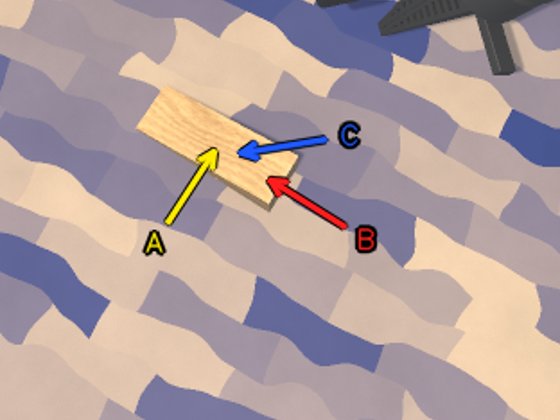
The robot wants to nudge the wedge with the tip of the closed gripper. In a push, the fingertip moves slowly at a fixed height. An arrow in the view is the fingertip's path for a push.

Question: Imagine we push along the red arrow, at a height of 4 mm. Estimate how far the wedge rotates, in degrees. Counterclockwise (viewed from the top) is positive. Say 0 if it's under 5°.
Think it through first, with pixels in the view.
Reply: The push goes from (344, 226) to (270, 180).
In the view, it goes mostly left.
The center of mass is at (234, 155).
The push's line passes through the center of mass.
Pushing left, through the center of mass, slides it with almost no turn.
Answer: 0
